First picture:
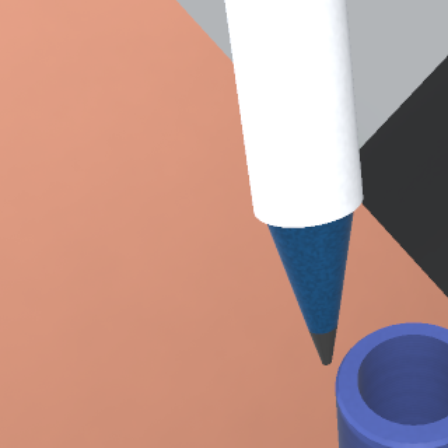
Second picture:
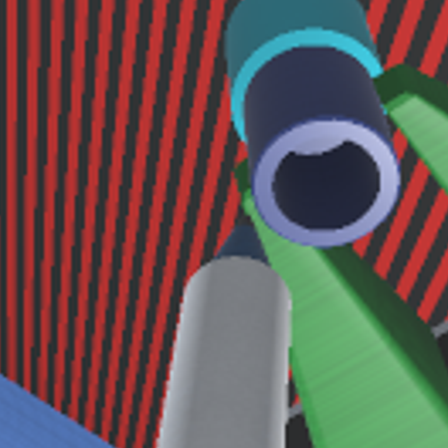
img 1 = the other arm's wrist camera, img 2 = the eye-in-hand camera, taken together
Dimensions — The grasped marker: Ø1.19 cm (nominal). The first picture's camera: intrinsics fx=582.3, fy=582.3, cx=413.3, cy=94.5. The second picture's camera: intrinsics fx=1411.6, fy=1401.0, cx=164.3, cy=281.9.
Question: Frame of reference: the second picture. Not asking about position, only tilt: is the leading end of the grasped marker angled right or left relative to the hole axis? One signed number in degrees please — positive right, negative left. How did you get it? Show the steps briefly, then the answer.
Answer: Leading end at [246, 218]
30 mm back along its center line: [232, 347]
If it were straight, that would be at [260, 358]
The difference has a component of 26.0 px left
At about 9.54 px/mm, that's 26.0 / 9.54 = 2.7 mm
Its rear end leans asin(2.7 / 30) = 5° that way, so its leading end points right
Answer: 5
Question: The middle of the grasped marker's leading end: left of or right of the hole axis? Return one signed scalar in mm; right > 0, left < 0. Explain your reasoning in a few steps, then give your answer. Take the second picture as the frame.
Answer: Leading end at [246, 218], hole at [326, 184]
Gap along the axis ≈ 0.2 mm
Pushed straight in, it lands at [246, 217]
Its miss has a component of 83.7 px left
Scale that way ≈ 8.22 px/mm
Offset = 83.7 / 8.22 = 10.2 mm
Answer: -10.2
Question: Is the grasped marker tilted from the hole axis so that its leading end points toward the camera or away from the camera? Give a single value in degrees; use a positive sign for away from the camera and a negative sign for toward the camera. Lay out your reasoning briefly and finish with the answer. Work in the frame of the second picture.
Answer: If it were straight, the grasped marker would be seen about 30° from end-on
It's seen about 27° from end-on
Its rear end leans 30 - 27 = 3° toward the camera, so its leading end points away from the camera
Answer: 3
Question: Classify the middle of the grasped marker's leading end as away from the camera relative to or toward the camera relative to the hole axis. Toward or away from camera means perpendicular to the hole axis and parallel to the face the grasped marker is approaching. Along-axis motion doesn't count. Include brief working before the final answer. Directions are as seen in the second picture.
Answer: The second picture: leading end at [246, 218], hole at [326, 184]
The first picture: leading end at [326, 361], hole at [413, 375]
Let g be the gap along the axis, d the offset away from the second picture's camera, and s the offset to the right in the second picture
s ≈ -10.2 mm
In the second picture it looks 2.0 mm out along the axis: 0.49 g + 0.87 d + 0.05 s = 2.0
In the first picture it looks 1.5 mm out along the axis: 0.69 g - 0.65 d - 0.31 s = 1.5
Solving: g = 0.2 mm, d = 2.8 mm
Answer: away
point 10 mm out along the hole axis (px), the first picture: [413, 306]
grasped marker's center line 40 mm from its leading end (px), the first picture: [290, 29]
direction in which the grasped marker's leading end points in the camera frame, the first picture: [0.06, 0.96, 0.26]
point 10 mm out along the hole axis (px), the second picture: [334, 225]
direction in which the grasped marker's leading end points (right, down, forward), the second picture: [0.10, -0.49, 0.86]
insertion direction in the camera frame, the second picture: [0.00, -0.53, 0.84]
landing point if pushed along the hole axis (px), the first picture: [327, 363]
